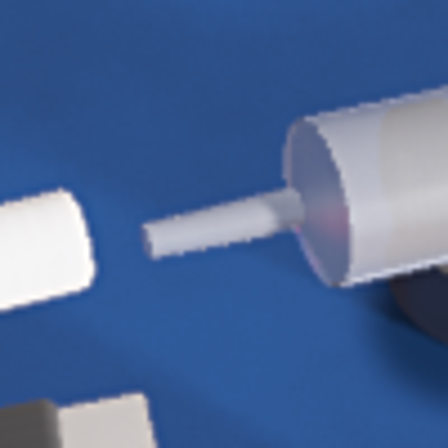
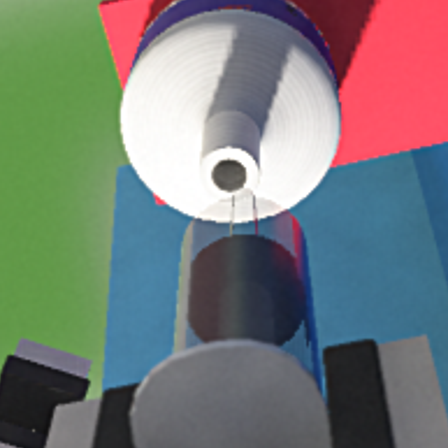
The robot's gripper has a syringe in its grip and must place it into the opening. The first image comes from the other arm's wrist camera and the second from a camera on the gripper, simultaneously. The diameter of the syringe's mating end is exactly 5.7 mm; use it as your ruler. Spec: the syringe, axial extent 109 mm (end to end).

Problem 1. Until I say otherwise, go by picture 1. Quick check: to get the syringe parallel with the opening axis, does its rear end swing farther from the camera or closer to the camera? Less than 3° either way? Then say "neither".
neither
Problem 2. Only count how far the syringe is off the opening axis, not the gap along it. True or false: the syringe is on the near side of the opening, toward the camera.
False
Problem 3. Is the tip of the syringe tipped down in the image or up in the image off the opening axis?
up
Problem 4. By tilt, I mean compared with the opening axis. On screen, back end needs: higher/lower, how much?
Higher, 2°
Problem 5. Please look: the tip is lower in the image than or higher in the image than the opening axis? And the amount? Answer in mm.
lower, 3 mm
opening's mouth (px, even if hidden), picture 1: (75, 238)
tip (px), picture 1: (146, 241)
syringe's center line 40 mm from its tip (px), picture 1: (428, 178)
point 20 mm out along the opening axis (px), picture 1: (218, 202)
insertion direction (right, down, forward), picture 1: [-0.96, 0.24, -0.16]
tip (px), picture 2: (243, 197)
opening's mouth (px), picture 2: (229, 175)
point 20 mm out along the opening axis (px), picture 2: (227, 214)
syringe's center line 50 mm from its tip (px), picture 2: (245, 324)
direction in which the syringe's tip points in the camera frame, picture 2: [-0.02, -0.47, 0.88]
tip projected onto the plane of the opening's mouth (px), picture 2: (243, 179)
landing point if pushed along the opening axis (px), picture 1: (77, 258)
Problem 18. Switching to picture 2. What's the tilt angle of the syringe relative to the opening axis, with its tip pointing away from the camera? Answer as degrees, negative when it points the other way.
-1
